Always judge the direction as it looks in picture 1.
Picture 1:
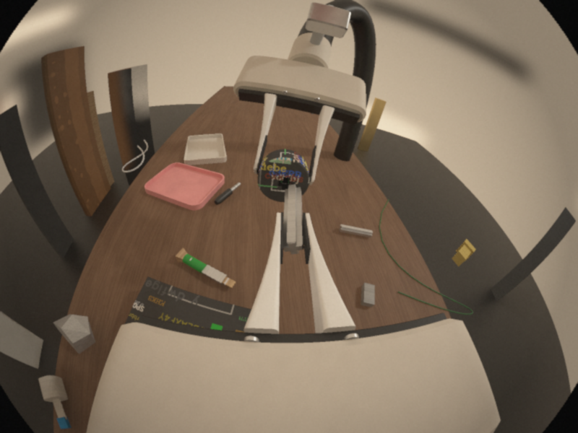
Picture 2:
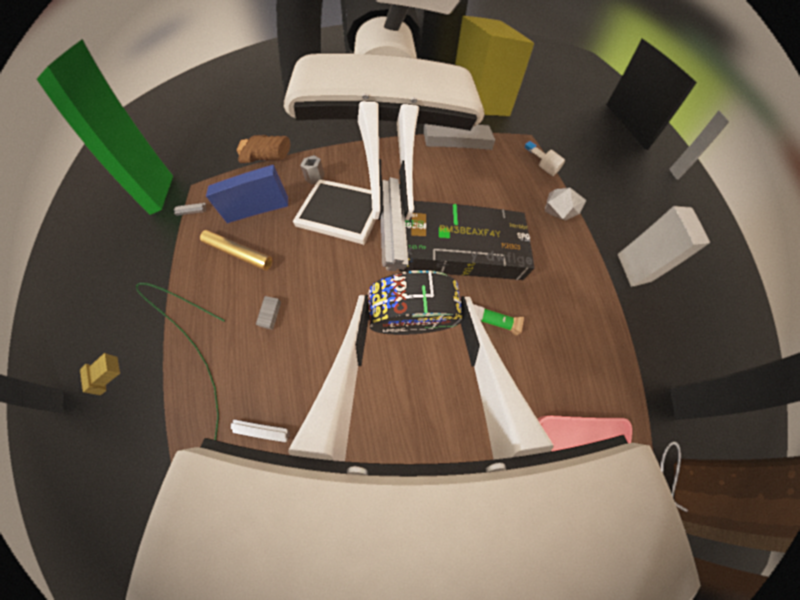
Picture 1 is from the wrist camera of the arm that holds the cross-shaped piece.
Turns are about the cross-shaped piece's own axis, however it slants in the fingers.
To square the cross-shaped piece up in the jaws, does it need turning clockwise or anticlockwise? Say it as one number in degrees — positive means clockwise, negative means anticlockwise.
13

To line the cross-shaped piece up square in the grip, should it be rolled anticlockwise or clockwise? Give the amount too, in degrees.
Clockwise, 13°
